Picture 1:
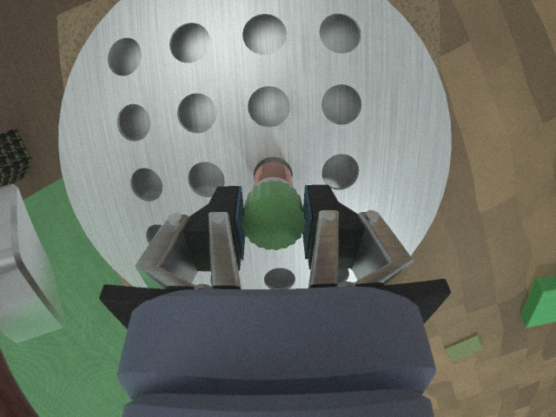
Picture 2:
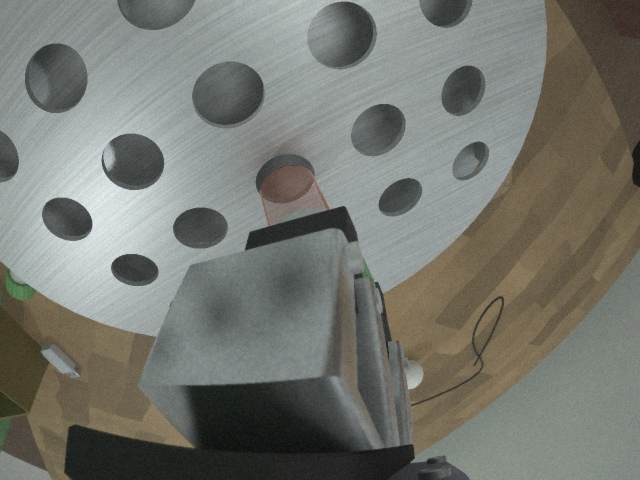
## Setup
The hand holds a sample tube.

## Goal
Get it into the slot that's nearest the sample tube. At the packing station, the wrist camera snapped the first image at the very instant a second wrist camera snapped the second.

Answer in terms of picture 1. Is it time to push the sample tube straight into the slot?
Yes. It's lined up and straight, so slide it straight in.
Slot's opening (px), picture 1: (273, 175)
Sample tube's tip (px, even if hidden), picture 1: (273, 178)
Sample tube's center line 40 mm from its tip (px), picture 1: (273, 214)
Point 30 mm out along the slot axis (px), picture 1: (273, 198)
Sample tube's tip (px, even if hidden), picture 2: (287, 187)
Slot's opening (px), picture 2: (285, 179)
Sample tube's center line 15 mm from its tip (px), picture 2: (298, 215)
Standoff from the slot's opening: 4.6 mm
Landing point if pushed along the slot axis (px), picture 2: (285, 180)
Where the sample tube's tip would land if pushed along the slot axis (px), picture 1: (273, 175)
